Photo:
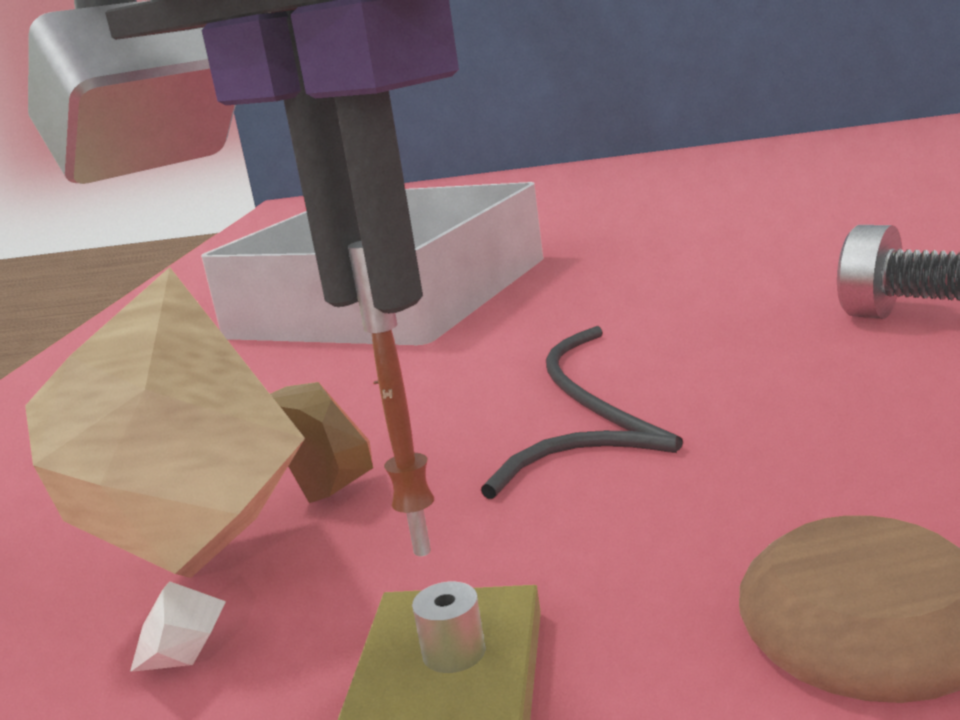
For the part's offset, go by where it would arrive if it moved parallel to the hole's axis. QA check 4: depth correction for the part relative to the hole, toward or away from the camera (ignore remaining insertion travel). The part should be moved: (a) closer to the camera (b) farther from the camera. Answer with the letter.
a
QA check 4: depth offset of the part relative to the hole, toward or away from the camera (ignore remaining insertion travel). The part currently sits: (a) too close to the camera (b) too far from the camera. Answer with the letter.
b
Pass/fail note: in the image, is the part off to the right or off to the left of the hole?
Off to the left
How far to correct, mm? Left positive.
-3 mm
